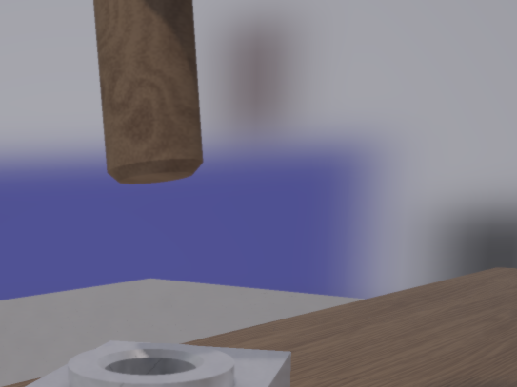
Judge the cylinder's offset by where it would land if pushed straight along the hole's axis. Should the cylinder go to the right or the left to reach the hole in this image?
The left
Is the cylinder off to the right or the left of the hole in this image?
The right
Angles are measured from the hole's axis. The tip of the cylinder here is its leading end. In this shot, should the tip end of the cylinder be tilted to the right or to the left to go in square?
It should be tilted to the left.
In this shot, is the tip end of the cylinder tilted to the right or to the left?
It's tilted to the right.
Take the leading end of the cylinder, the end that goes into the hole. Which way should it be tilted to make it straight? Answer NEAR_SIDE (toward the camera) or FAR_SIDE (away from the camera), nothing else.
FAR_SIDE
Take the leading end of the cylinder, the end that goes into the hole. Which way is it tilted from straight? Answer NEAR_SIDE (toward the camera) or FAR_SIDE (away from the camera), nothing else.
NEAR_SIDE
